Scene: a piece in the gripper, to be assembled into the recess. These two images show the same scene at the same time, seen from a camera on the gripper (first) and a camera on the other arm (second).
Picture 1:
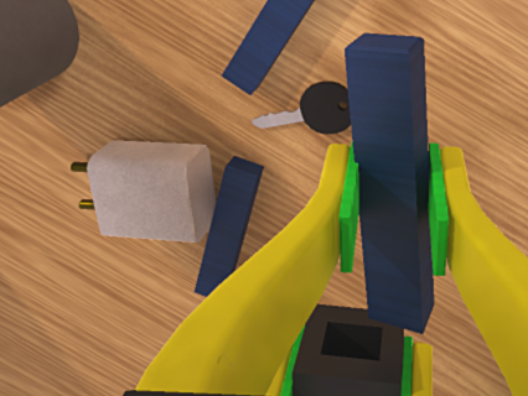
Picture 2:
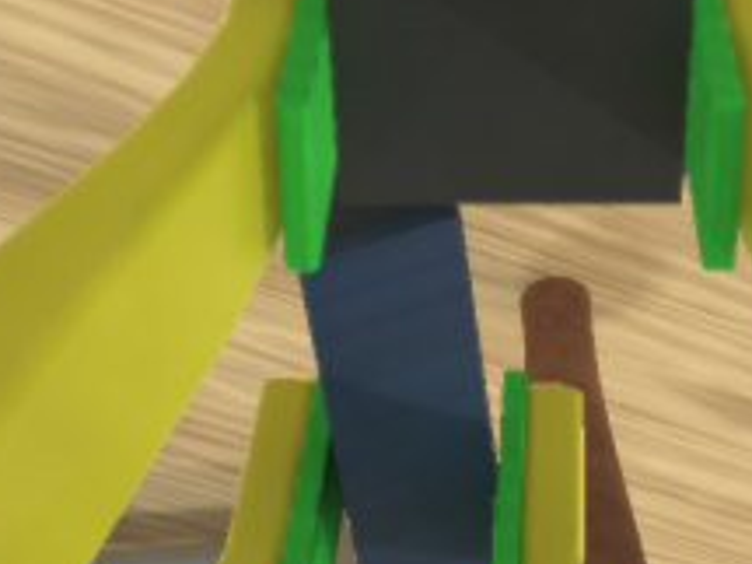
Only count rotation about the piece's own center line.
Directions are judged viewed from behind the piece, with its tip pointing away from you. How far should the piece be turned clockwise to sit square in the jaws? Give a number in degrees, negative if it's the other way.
-20
